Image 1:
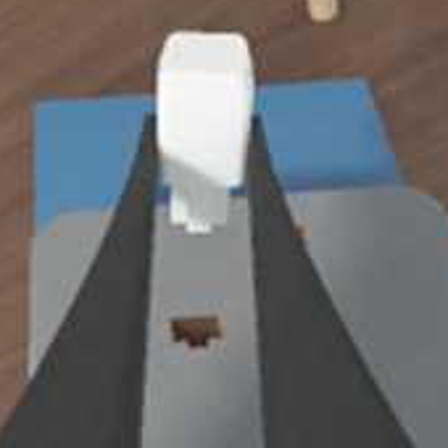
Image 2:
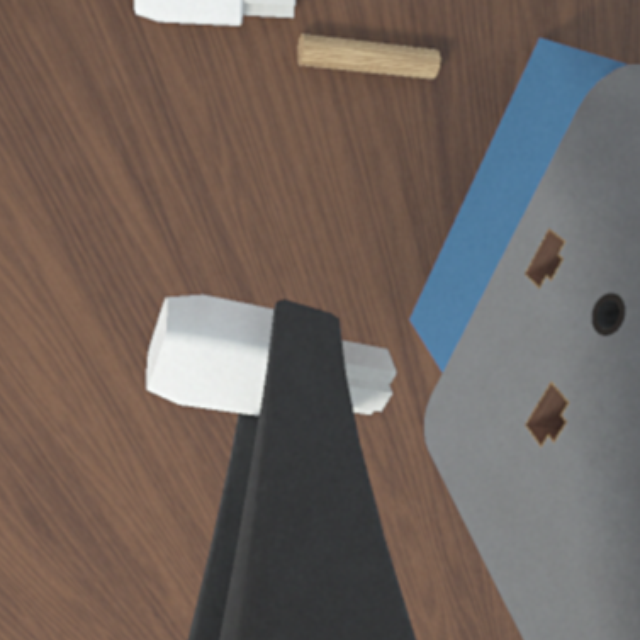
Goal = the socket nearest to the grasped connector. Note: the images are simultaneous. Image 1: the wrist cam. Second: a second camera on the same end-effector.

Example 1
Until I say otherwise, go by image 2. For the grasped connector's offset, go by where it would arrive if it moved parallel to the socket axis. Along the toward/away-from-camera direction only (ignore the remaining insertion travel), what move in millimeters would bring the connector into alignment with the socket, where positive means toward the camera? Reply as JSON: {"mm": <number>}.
{"mm": 0.9}
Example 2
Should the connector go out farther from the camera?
No
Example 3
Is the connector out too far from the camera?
Yes
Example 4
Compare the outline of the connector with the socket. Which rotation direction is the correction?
Counterclockwise
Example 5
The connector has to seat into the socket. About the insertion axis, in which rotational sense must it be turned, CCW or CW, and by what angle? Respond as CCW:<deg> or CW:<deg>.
CCW:7
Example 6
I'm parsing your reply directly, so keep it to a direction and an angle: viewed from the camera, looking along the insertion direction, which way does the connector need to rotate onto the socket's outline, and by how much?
counterclockwise 7°
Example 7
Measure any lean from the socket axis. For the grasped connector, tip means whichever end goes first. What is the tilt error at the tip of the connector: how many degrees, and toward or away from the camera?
2° away from the camera
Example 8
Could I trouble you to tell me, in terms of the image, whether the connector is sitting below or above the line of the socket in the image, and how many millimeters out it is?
Above, 1.1 mm
